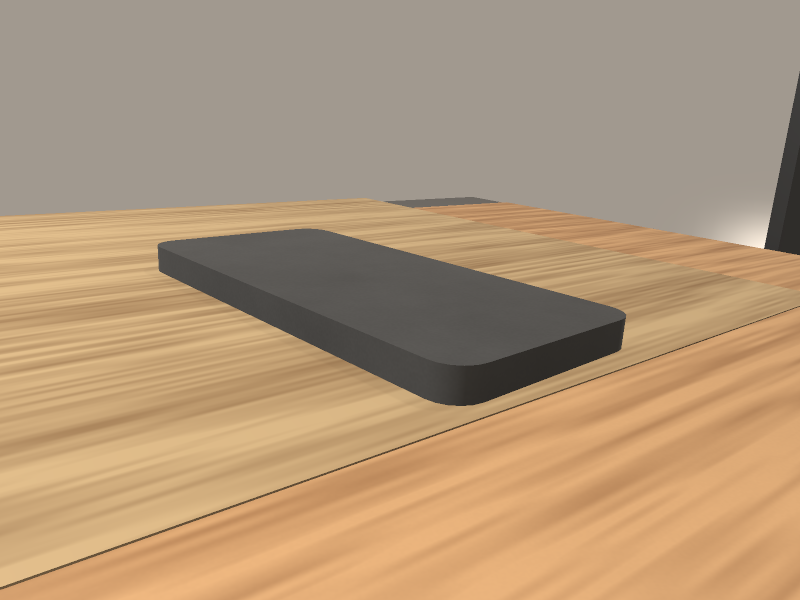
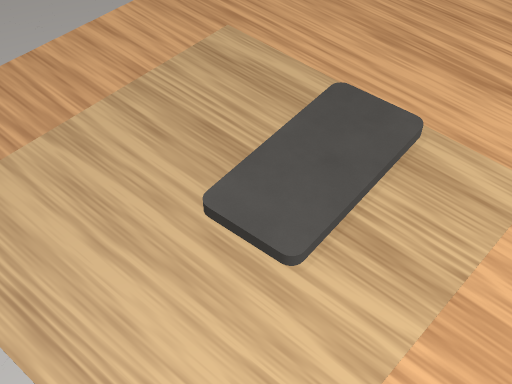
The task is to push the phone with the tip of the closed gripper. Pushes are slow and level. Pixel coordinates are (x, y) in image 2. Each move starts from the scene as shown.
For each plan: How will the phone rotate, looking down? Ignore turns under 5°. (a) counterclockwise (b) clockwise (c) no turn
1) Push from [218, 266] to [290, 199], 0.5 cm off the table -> c
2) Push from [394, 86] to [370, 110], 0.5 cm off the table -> c
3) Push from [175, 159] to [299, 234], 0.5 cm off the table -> a
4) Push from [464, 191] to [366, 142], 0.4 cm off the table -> a
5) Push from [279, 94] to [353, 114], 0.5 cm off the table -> b
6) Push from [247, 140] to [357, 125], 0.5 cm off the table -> b
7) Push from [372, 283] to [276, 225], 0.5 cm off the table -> b
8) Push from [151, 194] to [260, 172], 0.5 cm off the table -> a
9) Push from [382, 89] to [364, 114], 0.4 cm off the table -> c
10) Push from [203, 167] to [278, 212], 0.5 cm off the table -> a
